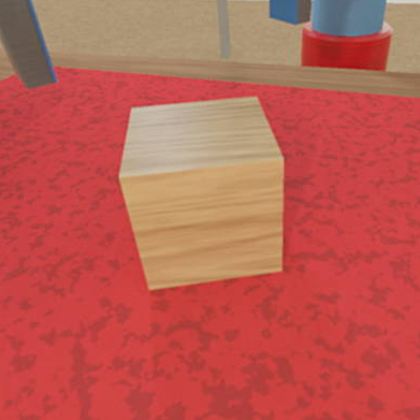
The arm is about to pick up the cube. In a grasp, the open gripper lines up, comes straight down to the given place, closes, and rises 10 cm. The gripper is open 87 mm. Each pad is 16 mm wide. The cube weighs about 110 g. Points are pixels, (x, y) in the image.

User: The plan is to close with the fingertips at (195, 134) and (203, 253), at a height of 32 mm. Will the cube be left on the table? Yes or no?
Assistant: No
